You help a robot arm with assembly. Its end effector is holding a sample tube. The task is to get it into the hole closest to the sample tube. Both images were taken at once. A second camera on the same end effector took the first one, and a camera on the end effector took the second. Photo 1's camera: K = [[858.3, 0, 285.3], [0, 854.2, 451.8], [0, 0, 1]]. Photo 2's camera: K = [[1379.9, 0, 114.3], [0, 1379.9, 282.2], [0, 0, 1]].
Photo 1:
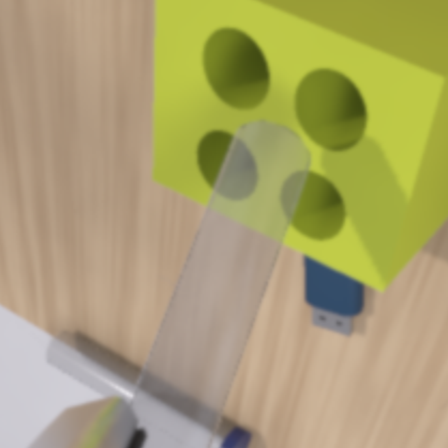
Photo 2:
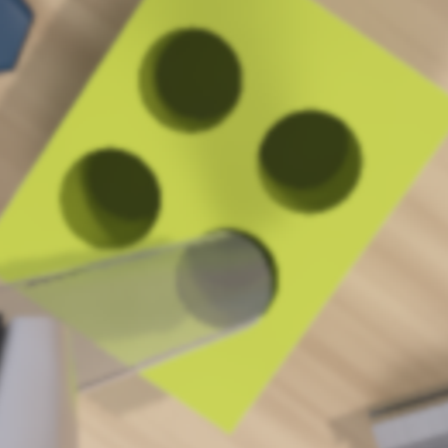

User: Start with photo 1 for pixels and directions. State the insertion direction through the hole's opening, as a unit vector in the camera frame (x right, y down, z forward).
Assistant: [0.51, -0.62, 0.59]
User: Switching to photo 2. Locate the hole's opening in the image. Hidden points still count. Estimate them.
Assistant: [227, 278]
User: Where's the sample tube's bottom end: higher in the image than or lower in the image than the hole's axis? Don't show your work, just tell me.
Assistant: Higher
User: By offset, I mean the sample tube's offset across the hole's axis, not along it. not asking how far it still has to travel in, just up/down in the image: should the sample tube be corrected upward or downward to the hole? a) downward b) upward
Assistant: a
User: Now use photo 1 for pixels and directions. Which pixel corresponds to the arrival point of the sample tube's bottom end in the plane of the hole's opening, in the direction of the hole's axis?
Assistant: [319, 111]
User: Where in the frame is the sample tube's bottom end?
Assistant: [274, 146]
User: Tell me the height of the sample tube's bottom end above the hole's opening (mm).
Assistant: 18.8 mm
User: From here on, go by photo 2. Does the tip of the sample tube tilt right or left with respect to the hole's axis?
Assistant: Right
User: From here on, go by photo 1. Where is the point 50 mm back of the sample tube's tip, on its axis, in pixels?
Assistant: [194, 359]
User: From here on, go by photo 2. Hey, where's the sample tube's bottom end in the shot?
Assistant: [227, 281]
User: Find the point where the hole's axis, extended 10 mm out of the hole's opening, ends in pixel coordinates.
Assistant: [225, 289]
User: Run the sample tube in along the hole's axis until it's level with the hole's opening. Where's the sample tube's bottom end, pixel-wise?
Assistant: [230, 262]
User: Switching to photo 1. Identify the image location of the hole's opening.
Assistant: [330, 111]
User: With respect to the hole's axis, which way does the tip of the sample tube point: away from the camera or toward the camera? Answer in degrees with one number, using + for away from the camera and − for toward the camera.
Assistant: -9
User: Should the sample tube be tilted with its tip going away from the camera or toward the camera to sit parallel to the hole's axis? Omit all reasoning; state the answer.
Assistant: Away
